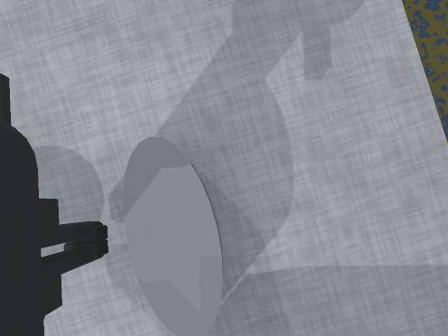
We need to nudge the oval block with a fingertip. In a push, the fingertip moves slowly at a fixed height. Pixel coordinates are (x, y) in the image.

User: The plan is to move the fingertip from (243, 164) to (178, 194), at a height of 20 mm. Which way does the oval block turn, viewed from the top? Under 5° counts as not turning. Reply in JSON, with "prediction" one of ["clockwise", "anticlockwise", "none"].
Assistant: {"prediction": "anticlockwise"}
